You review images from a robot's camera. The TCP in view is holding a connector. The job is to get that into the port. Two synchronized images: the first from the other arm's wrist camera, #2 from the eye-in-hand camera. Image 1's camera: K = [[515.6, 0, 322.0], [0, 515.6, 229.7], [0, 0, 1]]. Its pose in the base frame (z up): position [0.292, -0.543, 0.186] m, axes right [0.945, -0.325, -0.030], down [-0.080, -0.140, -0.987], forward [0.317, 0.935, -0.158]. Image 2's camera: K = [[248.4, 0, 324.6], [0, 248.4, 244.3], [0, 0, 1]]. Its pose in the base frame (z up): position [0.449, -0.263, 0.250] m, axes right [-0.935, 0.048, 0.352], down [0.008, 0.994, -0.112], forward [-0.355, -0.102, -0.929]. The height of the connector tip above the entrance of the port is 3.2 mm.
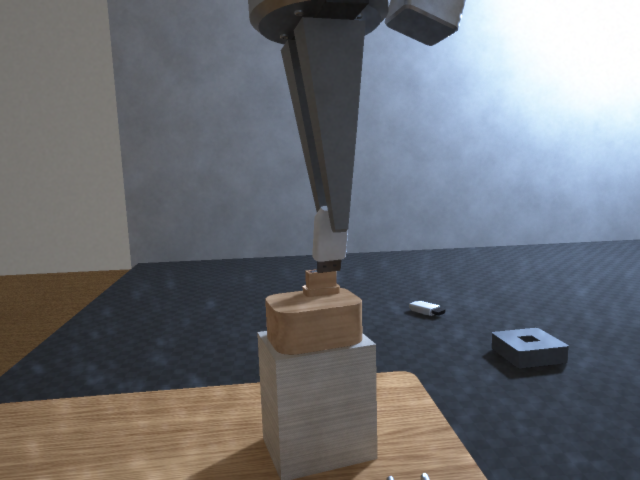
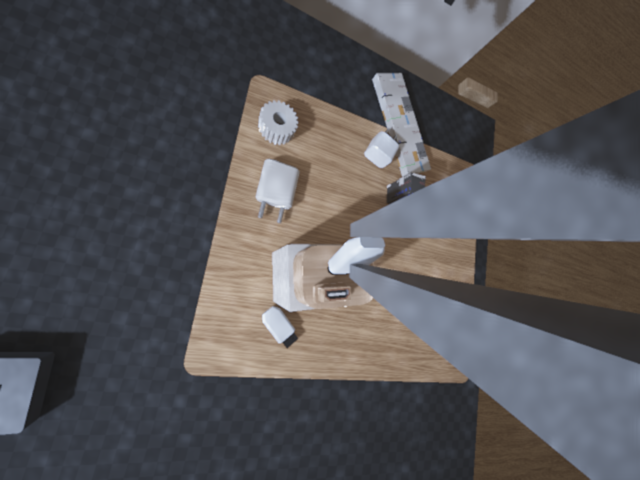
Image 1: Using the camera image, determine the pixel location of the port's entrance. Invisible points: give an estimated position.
[320, 270]
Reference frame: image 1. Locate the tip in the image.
[328, 270]
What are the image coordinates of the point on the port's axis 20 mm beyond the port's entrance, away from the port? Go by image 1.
[319, 238]
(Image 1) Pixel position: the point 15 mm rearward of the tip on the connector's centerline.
[329, 247]
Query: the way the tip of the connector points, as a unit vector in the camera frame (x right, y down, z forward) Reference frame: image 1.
[-0.06, 0.89, 0.45]
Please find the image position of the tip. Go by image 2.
[338, 271]
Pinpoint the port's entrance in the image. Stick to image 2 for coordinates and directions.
[337, 294]
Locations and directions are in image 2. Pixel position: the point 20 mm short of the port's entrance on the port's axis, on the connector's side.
[352, 297]
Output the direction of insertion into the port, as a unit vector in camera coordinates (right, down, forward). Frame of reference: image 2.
[-0.35, 0.11, 0.93]
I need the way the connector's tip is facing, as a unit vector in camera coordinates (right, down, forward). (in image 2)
[-0.34, 0.42, 0.85]
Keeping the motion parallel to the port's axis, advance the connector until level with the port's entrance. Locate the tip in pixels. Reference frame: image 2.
[336, 271]
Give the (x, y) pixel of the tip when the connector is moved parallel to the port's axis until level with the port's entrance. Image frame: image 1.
[328, 275]
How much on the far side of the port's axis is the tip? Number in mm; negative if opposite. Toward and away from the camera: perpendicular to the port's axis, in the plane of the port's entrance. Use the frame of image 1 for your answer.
-13.1
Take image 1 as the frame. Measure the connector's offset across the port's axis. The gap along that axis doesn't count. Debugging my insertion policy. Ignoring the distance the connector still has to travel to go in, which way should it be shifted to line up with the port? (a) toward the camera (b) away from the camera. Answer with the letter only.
b
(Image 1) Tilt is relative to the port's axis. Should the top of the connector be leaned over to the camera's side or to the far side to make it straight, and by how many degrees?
To the far side, 18 degrees.
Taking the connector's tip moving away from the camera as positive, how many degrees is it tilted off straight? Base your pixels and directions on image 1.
18°
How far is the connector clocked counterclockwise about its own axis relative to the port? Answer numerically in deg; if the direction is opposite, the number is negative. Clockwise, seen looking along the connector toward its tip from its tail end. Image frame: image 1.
-1
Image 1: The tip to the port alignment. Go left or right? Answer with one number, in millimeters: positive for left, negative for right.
4.5
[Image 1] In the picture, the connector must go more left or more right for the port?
More left
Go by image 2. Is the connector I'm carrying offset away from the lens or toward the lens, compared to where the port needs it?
It's offset toward the lens.
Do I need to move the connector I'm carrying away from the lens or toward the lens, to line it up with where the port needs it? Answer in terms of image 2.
I need to move it away from the lens.
